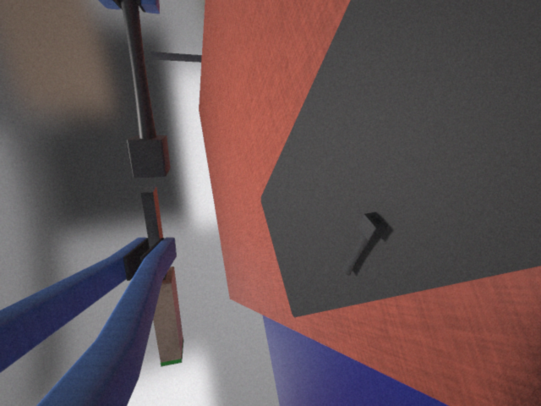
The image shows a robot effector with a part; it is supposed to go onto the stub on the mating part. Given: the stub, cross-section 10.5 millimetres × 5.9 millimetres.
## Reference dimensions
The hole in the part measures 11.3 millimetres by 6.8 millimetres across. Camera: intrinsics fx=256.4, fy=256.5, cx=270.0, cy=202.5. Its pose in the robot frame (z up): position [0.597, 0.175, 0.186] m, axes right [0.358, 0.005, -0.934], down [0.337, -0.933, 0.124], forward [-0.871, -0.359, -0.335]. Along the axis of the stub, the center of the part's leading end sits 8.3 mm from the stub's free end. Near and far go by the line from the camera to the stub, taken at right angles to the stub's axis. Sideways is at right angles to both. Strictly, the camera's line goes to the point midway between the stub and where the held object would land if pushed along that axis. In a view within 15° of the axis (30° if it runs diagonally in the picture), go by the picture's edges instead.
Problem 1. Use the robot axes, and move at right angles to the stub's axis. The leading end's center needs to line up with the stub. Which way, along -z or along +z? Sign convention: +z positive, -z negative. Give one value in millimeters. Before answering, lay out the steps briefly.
Move right ≈ -3.2 mm, along [-0.08, -0.02, -1.00]
Move to the far side ≈ -2.3 mm, along [-1.00, 0.00, 0.08]
z: -3.2 × -1.0 + -2.3 × 0.08 = 3.0 mm
=> 3.0

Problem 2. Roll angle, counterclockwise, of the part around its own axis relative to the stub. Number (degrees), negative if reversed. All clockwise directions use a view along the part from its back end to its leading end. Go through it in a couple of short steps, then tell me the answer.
Across its leading end, its midline runs from [137, 173] to [168, 172]
Matched to the stub, that would run from [137, 173] to [168, 172]
So it's rolled about 0°
=> 0

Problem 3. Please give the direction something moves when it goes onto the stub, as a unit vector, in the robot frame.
[0.00, -1.00, 0.02]

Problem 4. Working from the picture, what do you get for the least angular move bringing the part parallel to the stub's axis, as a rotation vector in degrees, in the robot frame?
[0, 0, 0]

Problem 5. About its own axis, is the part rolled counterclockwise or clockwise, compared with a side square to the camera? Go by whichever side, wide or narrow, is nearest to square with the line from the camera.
clockwise

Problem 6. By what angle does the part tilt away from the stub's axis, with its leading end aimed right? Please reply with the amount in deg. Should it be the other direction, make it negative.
0

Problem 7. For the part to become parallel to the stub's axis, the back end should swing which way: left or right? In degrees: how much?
0°

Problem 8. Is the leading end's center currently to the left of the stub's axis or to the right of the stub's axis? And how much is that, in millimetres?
3.2 mm right

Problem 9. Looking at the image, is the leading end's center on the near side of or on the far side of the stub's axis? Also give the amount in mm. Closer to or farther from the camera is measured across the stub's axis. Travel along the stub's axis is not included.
2.3 mm to the far side
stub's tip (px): [148, 189]
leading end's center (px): [153, 172]
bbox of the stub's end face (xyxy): [140, 186, 156, 192]
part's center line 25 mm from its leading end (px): [146, 123]
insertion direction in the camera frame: [-0.03, 0.94, 0.35]
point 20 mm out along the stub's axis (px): [143, 151]
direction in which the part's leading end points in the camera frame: [-0.03, 0.94, 0.35]
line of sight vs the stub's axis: 74°
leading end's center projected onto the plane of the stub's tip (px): [155, 187]
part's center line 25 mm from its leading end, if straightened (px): [146, 123]
